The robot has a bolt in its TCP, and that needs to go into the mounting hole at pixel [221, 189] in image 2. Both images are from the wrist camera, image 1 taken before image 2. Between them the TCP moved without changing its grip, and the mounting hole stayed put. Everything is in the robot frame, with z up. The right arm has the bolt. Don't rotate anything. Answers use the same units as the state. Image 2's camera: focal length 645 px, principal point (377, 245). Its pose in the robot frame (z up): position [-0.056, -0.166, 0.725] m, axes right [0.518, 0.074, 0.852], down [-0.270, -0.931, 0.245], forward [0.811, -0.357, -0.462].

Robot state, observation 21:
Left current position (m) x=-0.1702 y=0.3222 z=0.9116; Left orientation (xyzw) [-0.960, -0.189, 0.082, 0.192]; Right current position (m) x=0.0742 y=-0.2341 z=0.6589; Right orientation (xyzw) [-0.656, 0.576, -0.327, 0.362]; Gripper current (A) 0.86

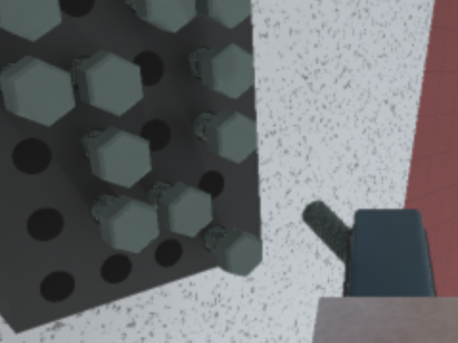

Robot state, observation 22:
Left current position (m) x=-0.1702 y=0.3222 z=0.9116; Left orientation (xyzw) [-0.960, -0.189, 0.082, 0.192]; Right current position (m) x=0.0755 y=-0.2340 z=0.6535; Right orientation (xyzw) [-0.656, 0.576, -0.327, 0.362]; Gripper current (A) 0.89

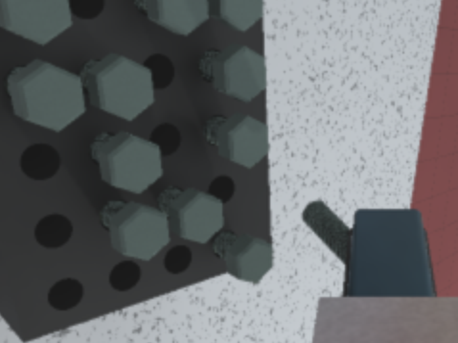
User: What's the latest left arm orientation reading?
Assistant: [-0.960, -0.189, 0.082, 0.192]
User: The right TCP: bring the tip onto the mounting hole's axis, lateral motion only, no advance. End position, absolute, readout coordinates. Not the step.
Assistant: x=0.0645 y=-0.2340 z=0.6507
